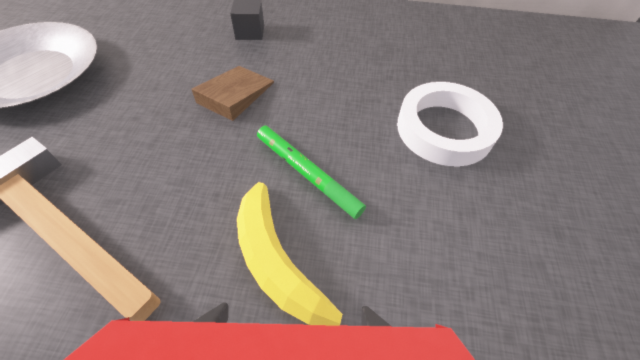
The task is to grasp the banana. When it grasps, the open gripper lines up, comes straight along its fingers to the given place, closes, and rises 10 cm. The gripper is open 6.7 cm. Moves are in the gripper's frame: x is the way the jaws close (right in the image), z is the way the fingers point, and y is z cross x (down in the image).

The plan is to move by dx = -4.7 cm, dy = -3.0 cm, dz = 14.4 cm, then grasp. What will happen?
It's held firmly, and lifts cleanly.

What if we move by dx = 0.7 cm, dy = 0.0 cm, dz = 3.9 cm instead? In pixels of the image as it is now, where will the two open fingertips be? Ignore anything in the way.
(256, 282) and (365, 285)

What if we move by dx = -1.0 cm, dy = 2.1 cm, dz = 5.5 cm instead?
(234, 304) and (334, 306)

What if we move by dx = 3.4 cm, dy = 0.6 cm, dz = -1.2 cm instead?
(293, 338) and (436, 341)

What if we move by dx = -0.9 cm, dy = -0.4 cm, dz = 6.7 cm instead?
(239, 260) and (336, 263)
